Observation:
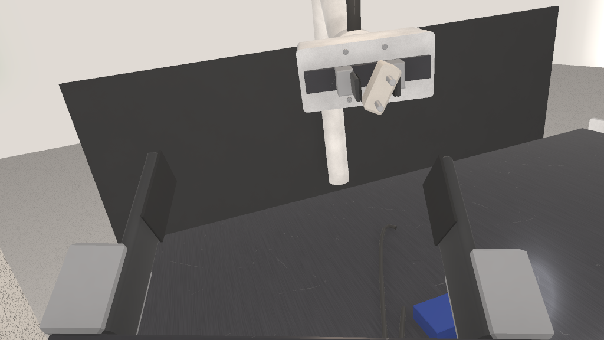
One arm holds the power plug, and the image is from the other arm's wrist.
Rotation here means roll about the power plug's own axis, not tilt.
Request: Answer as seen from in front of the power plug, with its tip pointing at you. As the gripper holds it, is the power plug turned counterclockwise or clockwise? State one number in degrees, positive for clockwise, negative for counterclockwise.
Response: 28

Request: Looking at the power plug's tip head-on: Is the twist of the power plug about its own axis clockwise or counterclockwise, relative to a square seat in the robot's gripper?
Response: clockwise

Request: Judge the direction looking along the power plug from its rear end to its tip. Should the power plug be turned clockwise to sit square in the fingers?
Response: yes

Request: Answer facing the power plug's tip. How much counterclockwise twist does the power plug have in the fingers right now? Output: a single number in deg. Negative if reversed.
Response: -28
